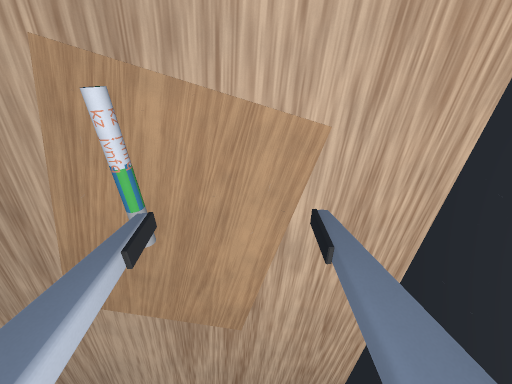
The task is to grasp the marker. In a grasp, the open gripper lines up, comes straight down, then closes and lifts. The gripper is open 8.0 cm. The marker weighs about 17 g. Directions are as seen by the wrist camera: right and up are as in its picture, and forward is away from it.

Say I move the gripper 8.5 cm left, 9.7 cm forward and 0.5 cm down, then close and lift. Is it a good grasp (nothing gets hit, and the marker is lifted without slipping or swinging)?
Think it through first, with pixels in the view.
Open fingertips: (110, 212) and (196, 210)
Their height above the table: 0.3 cm
Way in: clear.
The fingers overlap it by 1.3 cm from their tips.
Width at the pads: 1.6 cm
Once gripped, the pads press on it about 5° from head-on.
Weight: about 17 g
Center of mass: (125, 178), 3.7 cm horizontally from the middle of where it's gripped
The pads can hold that.
Answer: Yes.
